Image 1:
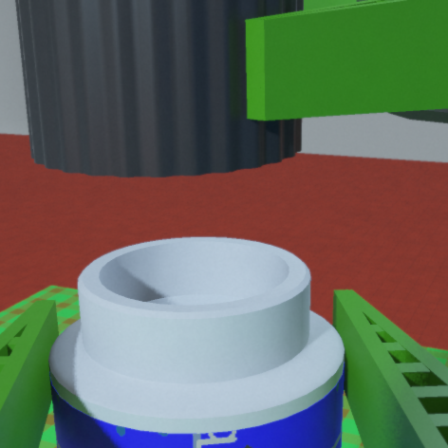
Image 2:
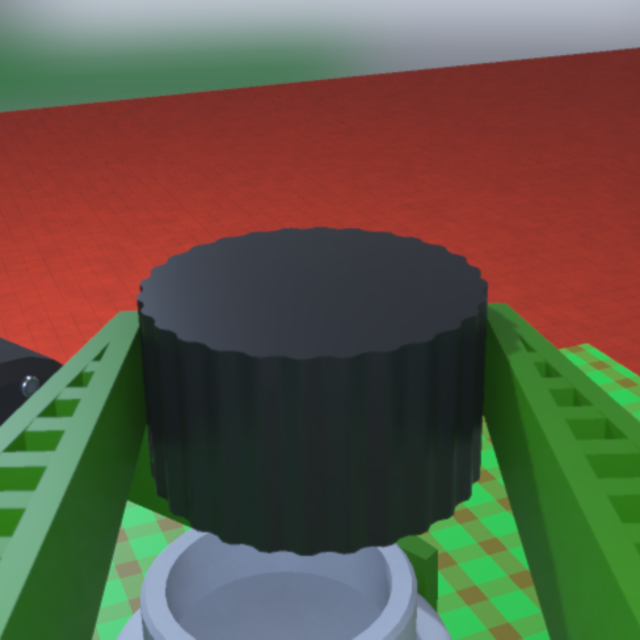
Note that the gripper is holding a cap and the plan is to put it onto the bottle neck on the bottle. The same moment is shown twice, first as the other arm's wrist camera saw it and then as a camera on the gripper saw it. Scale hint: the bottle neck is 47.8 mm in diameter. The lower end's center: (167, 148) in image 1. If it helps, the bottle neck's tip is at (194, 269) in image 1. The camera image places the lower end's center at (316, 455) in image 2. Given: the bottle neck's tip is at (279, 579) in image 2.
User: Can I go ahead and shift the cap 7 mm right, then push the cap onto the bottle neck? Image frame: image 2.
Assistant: Not yet. That move goes the wrong way. Move the cap 7 mm left. Then guide it straight on.
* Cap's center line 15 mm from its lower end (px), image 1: (164, 72)
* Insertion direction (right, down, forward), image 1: [0.02, 0.94, 0.33]
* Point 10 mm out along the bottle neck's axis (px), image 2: (277, 530)
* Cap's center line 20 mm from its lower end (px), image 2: (313, 346)
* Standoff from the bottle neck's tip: 24 mm
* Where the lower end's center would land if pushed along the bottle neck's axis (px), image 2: (318, 578)
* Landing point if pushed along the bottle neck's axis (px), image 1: (172, 262)
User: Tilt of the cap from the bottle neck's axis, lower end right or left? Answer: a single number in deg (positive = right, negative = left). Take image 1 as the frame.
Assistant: 0
